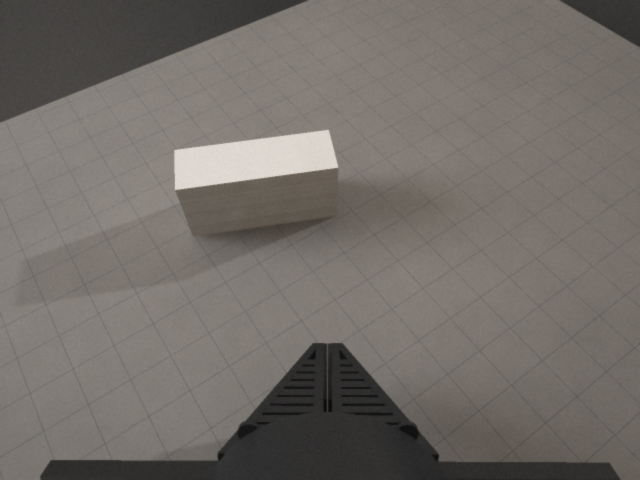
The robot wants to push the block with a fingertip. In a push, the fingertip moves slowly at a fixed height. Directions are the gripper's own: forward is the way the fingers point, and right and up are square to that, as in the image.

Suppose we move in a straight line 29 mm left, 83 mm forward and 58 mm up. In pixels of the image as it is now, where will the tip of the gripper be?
[263, 143]

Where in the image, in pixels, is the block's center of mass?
[259, 184]

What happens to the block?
It slides, and turns counterclockwise by about 45° (seen from above).

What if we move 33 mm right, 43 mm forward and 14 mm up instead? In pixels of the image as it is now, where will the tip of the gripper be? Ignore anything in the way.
[407, 270]

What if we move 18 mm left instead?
[273, 361]

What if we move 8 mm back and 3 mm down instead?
[327, 384]
